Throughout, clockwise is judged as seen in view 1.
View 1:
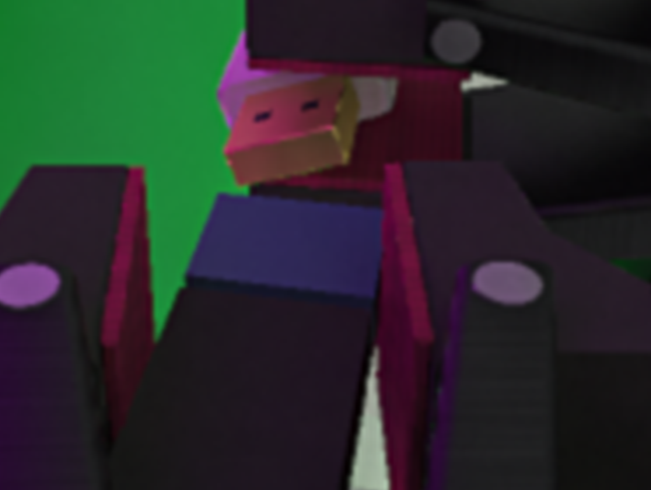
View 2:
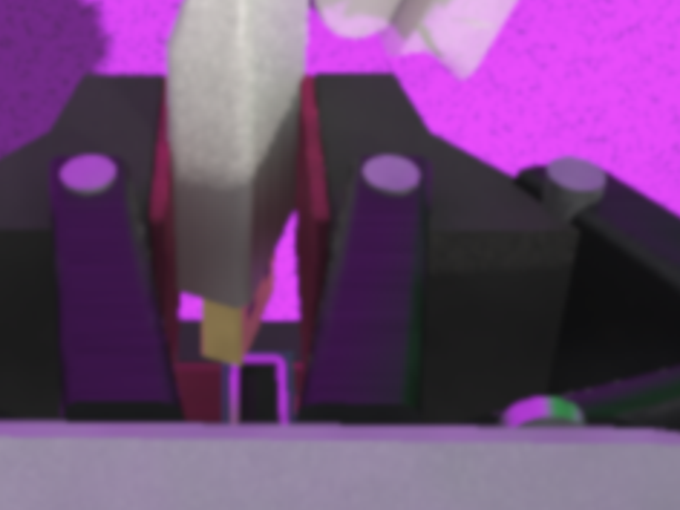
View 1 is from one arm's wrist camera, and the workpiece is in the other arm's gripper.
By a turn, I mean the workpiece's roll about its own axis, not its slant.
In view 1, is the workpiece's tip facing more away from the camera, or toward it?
toward

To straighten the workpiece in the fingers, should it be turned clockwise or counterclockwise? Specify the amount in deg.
20.2° clockwise

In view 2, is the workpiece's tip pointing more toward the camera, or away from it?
away
